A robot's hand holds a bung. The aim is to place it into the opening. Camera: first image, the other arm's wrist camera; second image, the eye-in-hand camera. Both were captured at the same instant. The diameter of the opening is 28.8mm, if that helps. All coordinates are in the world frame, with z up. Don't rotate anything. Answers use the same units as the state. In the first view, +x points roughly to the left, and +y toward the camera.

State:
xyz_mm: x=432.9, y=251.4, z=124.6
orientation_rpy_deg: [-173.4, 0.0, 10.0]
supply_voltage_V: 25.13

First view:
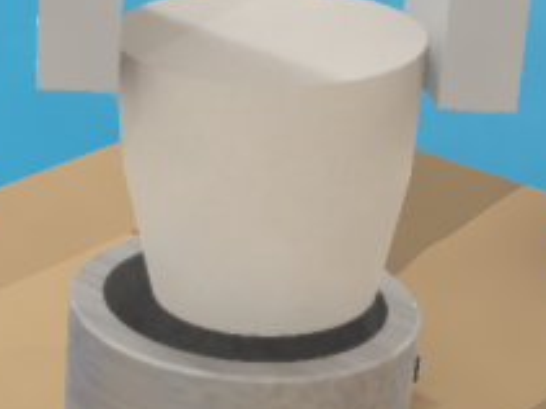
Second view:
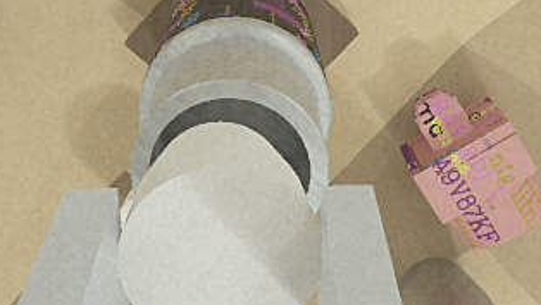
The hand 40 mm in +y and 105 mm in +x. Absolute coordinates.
x=537.9, y=291.4, z=124.6
